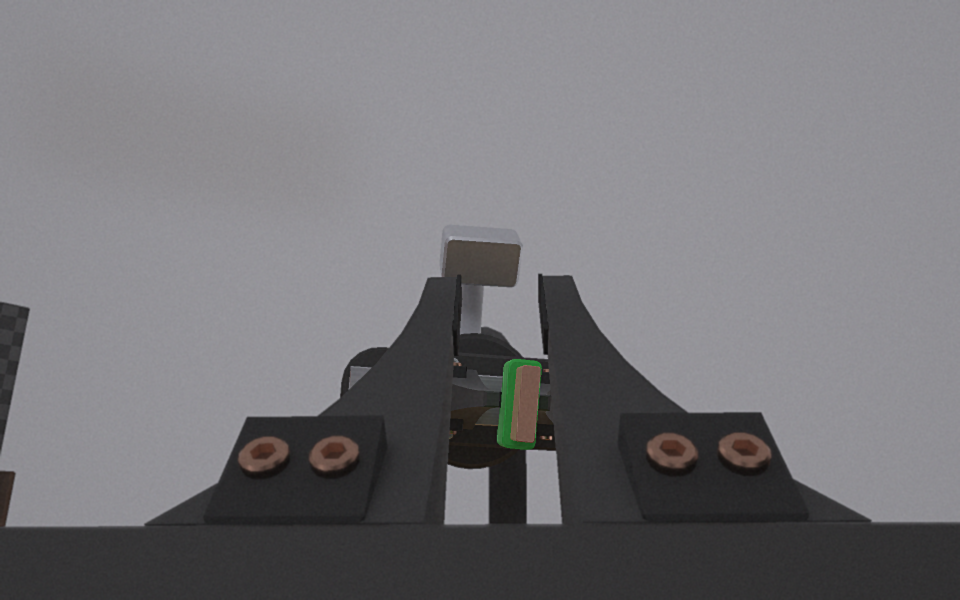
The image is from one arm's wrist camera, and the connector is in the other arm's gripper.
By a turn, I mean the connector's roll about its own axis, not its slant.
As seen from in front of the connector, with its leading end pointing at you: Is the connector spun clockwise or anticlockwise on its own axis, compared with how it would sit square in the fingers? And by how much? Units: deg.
Clockwise, 2°
